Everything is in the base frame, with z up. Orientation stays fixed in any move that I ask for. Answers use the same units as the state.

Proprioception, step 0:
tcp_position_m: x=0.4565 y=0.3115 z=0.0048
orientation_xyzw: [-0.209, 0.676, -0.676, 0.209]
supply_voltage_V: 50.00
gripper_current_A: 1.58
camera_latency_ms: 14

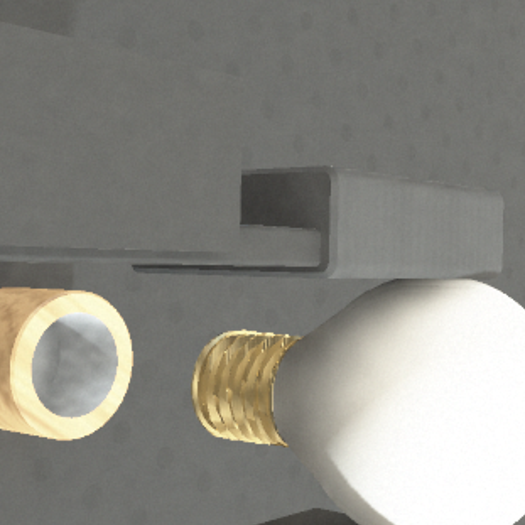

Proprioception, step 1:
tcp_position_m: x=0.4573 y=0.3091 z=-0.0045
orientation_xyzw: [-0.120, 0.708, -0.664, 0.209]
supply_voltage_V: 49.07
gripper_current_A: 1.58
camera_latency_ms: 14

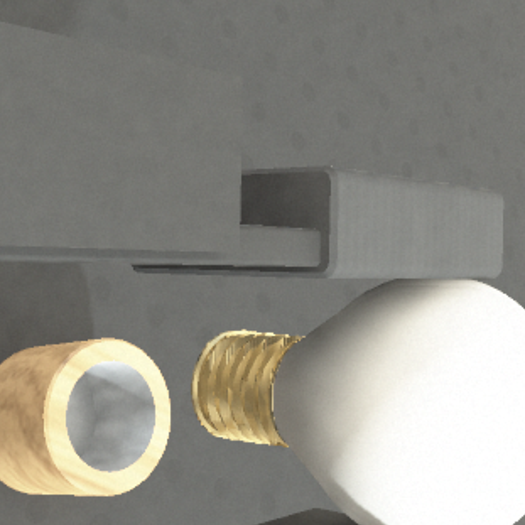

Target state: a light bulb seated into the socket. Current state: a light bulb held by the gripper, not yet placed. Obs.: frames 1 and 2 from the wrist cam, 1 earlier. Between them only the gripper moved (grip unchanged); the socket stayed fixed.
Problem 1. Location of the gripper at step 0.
x=0.4565 y=0.3115 z=0.0048

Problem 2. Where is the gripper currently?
x=0.4573 y=0.3091 z=-0.0045
